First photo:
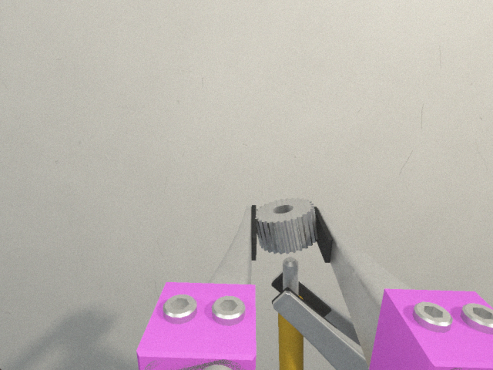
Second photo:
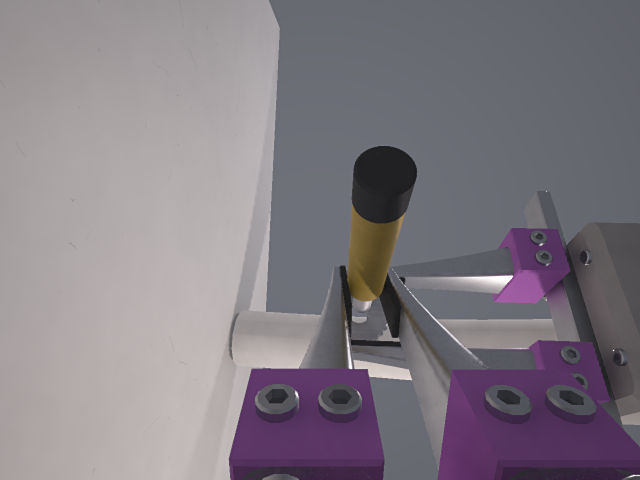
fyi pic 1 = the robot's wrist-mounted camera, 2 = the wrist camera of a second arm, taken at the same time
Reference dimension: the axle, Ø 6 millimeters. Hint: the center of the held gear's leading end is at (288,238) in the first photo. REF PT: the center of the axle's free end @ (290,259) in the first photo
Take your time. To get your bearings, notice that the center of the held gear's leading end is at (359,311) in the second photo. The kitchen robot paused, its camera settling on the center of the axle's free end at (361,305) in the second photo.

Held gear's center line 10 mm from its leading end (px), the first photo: (283,214)
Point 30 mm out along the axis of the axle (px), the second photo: (356,329)
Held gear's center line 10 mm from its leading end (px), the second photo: (357,315)
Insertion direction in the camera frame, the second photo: [-0.03, -0.46, -0.89]
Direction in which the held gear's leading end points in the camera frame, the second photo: [-0.02, -0.31, -0.95]
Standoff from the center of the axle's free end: 8.9 mm
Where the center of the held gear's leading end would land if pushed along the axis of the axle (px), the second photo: (360,303)
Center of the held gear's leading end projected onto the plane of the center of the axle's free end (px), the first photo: (288,259)

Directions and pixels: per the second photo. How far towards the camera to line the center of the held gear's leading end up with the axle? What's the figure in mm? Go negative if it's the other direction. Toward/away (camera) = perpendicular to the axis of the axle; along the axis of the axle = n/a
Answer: 0.5

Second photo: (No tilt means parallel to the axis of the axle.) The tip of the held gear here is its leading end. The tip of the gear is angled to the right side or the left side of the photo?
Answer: It is angled to the right side.

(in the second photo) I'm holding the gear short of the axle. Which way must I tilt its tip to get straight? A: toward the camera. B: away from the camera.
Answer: B

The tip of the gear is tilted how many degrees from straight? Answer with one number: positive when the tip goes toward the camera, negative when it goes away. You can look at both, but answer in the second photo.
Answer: +9°

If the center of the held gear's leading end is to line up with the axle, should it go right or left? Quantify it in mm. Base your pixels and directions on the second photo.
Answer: Right, 0.4 mm

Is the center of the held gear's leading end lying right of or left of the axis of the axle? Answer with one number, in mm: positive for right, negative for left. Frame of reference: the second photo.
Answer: -0.4
